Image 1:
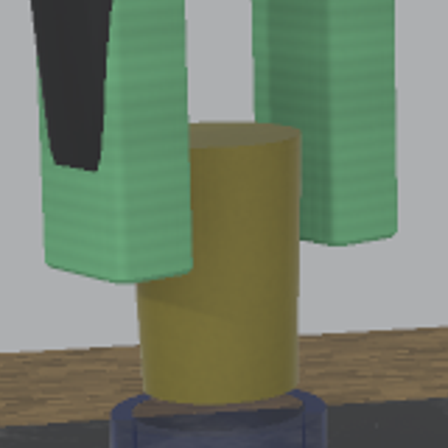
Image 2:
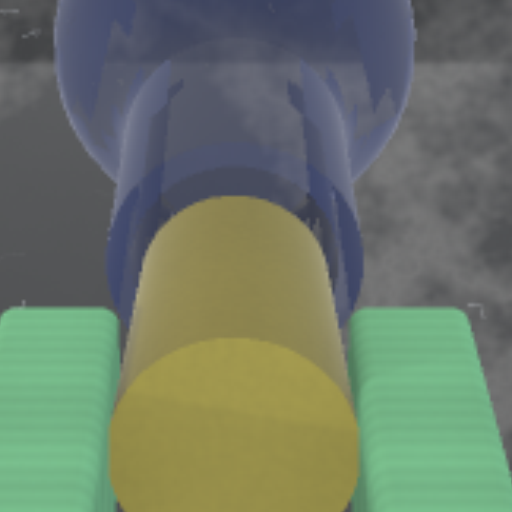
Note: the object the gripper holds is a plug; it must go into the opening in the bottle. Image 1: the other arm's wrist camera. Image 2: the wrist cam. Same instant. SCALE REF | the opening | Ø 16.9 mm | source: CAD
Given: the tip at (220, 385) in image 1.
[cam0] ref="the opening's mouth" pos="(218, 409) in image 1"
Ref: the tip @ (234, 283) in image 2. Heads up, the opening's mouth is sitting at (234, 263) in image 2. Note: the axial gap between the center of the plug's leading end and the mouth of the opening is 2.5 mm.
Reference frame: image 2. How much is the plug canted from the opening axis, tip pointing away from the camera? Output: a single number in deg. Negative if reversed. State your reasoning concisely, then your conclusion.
If it were straight, the plug would be seen about 26° from end-on
It's seen about 26° from end-on
Its tail end leans 26 - 26 = 0°
=> 0
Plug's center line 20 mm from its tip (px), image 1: (214, 182)
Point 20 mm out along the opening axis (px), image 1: (212, 207)
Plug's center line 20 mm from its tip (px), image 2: (233, 416)
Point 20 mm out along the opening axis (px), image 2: (235, 391)
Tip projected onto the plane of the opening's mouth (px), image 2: (234, 268)
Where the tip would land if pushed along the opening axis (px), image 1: (221, 410)

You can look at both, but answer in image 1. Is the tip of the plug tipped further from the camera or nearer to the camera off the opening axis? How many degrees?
0°

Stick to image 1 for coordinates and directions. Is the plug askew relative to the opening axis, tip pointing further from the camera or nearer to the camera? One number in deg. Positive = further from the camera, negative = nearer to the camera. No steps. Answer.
0
